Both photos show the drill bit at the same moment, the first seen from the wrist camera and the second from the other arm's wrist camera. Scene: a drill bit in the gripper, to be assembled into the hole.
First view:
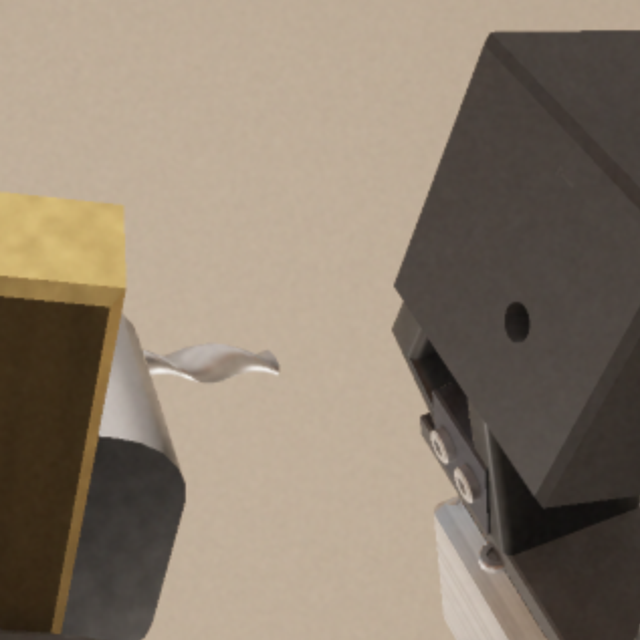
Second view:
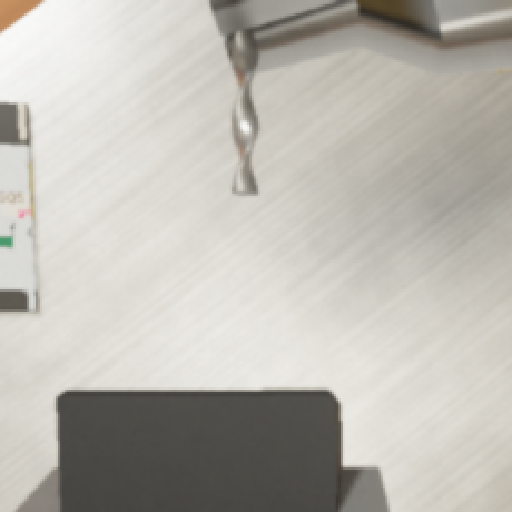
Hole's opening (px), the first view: (516, 322)
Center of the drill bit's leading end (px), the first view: (271, 362)
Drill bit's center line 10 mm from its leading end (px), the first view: (170, 364)
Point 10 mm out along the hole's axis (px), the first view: (425, 330)
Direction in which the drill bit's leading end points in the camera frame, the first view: [0.94, -0.03, 0.33]
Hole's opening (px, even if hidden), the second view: (242, 393)
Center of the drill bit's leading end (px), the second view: (245, 193)
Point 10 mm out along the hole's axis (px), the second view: (241, 319)
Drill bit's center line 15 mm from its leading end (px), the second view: (245, 78)
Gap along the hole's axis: 26 mm
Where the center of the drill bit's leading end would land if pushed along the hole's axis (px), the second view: (249, 393)
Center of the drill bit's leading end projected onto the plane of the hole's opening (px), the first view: (517, 340)

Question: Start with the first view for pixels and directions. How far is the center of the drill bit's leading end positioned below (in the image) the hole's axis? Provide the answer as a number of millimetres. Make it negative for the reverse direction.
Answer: 2
